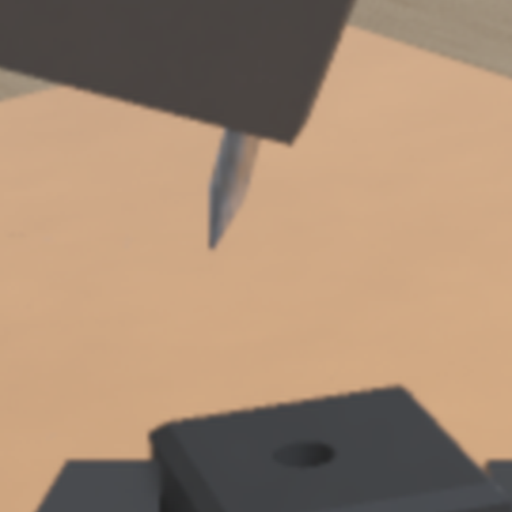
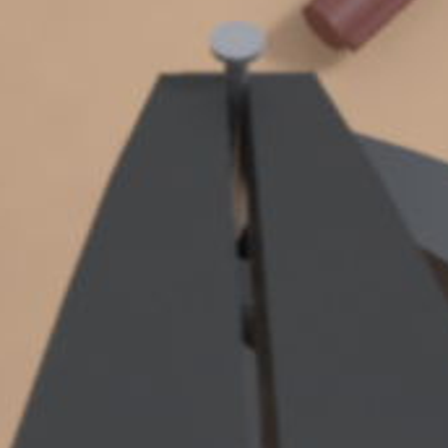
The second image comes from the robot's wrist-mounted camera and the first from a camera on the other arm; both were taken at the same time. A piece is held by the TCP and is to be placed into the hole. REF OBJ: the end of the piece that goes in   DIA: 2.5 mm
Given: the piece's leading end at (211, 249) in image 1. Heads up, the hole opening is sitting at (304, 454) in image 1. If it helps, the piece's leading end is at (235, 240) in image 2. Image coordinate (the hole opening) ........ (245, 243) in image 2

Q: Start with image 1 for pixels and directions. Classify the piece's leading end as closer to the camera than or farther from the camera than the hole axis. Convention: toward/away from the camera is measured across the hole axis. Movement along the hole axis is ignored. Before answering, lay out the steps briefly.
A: Image 1: tip at (211, 249), hole at (304, 454)
Image 2: tip at (235, 240), hole at (245, 243)
Let g be the gap along the axis, d the offset away from image 1's camera, and s the offset to the right in image 1
s ≈ -5.4 mm
In image 1 it looks 13.7 mm out along the axis: 0.91 g + 0.41 d + 0.01 s = 13.7
In image 2 it looks -1.2 mm across the axis (right is positive): -0.93 d + 0.38 s = -1.2
Solving: g = 15.5 mm, d = -0.9 mm
Answer: closer
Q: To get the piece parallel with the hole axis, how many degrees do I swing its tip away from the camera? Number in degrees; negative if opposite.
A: +11
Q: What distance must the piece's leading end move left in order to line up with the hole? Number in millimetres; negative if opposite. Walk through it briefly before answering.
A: Tip at (211, 249), hole at (304, 454)
Gap along the axis ≈ 15.4 mm
Pushed straight in, it lands at (224, 464)
Its miss has a component of 80.4 px left
Scale that way ≈ 14.85 px/mm
Offset = 80.4 / 14.85 = 5.4 mm
Answer: -5.4
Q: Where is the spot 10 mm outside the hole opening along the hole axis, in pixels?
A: (298, 317)
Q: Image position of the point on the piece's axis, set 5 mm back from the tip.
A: (231, 176)
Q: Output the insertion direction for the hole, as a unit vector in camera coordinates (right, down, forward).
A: [0.06, 0.93, 0.36]
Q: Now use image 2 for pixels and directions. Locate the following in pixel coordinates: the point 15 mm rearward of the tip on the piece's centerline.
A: (235, 144)
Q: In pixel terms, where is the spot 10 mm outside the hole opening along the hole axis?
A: (248, 213)
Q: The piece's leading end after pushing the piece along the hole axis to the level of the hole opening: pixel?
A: (231, 285)
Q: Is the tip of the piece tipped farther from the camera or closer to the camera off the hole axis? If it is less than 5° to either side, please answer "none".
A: closer
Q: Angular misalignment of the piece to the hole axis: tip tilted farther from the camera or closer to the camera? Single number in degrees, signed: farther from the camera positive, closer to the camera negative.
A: -21
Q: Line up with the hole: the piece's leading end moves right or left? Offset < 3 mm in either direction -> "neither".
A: neither
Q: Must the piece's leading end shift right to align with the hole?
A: yes
